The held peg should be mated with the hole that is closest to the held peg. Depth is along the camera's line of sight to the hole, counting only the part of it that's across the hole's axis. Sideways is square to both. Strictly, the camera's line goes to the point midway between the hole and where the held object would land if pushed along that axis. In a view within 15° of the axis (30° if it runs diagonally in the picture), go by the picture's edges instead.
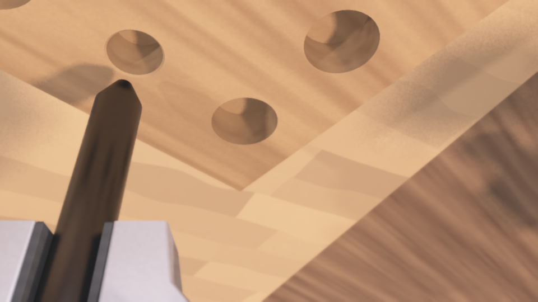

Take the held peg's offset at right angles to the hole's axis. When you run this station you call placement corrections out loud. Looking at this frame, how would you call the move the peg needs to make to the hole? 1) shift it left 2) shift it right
2
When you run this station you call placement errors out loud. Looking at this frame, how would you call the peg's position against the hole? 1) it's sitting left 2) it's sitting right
1
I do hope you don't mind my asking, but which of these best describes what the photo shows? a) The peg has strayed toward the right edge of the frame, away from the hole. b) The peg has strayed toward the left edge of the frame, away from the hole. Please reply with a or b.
b
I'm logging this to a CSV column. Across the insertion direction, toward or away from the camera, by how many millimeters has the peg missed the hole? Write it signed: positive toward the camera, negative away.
-2.9
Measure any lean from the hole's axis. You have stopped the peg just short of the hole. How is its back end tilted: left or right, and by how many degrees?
Left, 2°
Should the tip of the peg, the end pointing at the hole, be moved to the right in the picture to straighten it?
No
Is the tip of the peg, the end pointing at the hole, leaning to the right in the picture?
Yes
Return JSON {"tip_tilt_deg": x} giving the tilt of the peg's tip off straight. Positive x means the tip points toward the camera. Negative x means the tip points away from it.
{"tip_tilt_deg": 5}
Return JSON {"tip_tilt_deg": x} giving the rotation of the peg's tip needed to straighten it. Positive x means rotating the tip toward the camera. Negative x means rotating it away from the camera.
{"tip_tilt_deg": -5}
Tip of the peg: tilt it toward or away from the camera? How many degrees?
Away, 5°
